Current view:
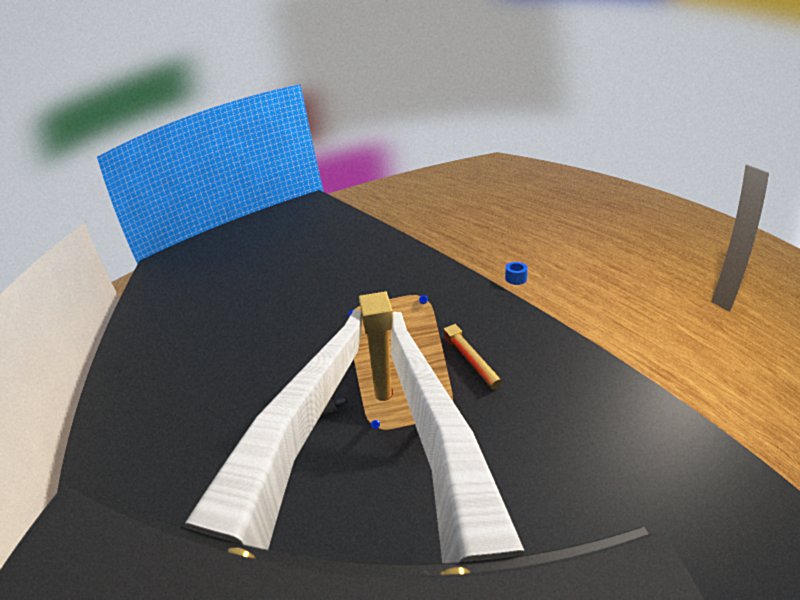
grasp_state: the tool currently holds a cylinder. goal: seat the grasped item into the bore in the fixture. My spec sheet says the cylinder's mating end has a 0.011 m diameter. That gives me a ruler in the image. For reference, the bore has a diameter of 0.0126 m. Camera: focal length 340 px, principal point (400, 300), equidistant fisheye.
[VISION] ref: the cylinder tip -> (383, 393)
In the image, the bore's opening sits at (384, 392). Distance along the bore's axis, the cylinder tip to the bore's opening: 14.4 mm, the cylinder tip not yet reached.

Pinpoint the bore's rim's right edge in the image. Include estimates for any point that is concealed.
(393, 392)
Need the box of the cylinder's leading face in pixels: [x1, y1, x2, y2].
[374, 386, 391, 401]
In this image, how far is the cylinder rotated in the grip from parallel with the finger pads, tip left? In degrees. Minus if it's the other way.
-5
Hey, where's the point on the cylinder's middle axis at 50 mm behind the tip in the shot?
(378, 347)
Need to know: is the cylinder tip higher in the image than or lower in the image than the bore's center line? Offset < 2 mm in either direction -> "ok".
ok
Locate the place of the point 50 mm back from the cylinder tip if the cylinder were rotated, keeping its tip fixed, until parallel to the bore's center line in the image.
(378, 399)
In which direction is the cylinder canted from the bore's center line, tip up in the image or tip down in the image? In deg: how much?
down, 33°
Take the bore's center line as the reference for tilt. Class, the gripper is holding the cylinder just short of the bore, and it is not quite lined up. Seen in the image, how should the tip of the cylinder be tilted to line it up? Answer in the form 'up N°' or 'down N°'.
up 33°
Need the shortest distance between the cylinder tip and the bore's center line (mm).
0.4 mm
